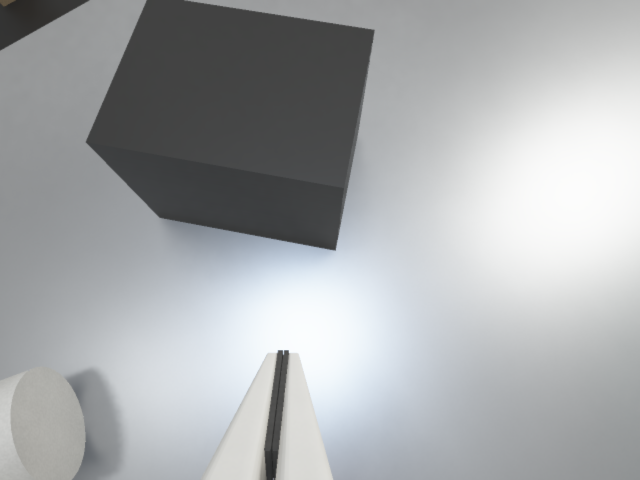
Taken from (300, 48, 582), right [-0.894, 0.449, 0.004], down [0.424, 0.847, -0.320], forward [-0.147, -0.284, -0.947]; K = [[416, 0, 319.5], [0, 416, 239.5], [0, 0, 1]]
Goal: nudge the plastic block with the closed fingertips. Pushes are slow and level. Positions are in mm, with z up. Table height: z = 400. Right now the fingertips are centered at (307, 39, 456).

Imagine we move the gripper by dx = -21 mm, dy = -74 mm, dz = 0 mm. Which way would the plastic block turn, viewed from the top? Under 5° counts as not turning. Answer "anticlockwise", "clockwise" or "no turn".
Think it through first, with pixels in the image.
The push goes from (284, 365) to (248, 138).
In the image, it goes mostly up.
The center of mass is at (252, 136). Projected to the push's height, it's at (242, 100).
The push's line passes through the center of mass.
Pushing up, through the center of mass, slides it with almost no turn.
Answer: no turn

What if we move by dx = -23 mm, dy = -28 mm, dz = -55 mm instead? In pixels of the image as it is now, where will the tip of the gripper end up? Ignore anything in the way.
(312, 285)

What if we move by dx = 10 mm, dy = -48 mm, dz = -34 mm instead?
(216, 266)
